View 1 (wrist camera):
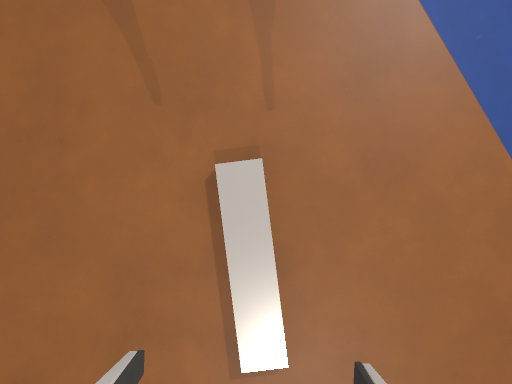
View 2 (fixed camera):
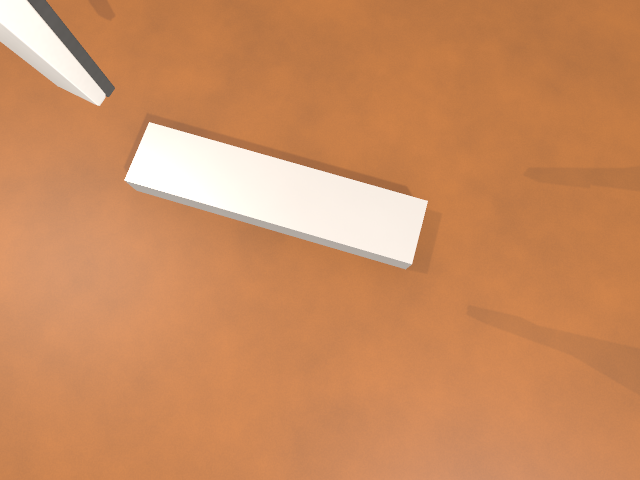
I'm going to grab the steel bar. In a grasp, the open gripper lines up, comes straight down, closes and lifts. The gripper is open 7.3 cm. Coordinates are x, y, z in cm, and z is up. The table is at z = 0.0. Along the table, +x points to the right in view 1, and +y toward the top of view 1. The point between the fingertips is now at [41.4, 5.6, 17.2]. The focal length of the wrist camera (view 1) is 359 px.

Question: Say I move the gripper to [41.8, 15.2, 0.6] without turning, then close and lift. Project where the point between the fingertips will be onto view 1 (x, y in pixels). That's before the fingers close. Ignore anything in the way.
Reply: [259, 147]

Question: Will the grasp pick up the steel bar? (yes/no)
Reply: no

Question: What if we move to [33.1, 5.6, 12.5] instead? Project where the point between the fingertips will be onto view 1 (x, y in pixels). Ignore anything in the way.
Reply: [79, 318]

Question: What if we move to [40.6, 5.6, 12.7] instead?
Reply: [234, 320]
